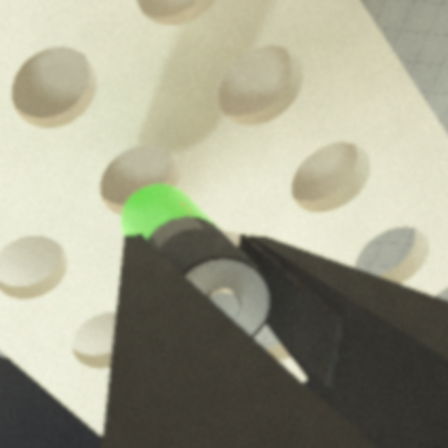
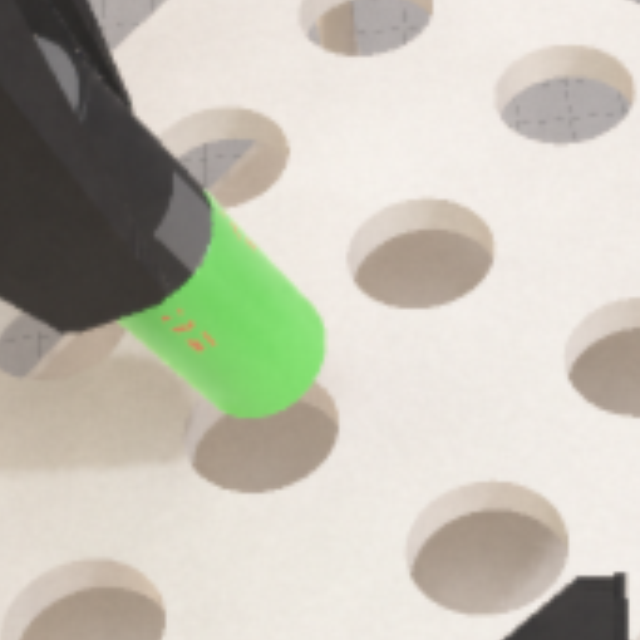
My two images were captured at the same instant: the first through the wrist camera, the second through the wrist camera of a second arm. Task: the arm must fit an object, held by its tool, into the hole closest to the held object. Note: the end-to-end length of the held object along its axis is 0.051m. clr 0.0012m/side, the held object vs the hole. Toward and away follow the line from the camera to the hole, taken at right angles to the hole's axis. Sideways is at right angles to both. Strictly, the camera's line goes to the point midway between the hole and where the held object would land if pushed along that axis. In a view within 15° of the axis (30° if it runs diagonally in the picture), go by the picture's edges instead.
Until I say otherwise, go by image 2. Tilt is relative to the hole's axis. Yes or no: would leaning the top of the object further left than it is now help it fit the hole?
no

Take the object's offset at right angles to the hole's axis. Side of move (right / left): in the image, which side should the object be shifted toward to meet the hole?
Left

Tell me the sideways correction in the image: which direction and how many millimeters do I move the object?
Left, 2.1 mm

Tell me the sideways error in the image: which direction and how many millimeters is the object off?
Right, 2.1 mm

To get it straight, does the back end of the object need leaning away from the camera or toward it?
Away from the camera

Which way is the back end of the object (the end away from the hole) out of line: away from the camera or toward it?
Toward it
